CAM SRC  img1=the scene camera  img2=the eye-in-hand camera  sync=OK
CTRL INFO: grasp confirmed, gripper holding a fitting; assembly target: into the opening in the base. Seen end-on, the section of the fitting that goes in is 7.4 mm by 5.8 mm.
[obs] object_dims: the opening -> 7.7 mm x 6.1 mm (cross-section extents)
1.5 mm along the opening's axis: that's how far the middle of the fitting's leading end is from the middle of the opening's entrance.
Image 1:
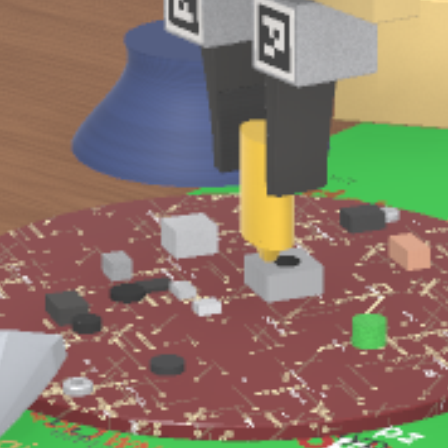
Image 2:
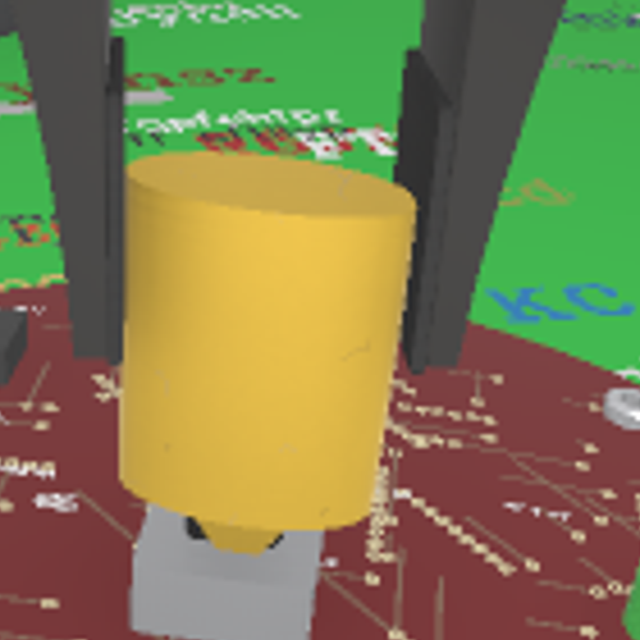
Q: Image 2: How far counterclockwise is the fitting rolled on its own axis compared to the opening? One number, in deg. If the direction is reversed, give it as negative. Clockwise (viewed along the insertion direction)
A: -2
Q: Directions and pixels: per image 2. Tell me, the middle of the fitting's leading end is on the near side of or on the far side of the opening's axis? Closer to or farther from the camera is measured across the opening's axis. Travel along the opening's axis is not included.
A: Near side
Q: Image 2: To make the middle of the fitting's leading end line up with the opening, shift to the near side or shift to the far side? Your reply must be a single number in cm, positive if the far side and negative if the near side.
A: 0.43
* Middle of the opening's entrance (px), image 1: (283, 261)
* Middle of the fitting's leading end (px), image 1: (267, 258)
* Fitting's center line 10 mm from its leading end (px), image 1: (267, 215)
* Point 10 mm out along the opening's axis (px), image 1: (283, 217)
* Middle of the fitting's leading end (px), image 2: (239, 544)
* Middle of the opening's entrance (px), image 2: (234, 526)
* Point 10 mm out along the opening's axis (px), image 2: (244, 415)
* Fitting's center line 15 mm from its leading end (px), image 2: (255, 366)
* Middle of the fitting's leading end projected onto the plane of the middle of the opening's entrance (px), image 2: (237, 559)
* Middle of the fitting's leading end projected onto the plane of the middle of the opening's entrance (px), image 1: (267, 265)
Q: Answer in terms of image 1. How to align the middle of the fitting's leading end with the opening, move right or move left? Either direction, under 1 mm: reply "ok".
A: Right
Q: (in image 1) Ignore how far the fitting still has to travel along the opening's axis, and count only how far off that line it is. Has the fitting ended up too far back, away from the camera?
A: No
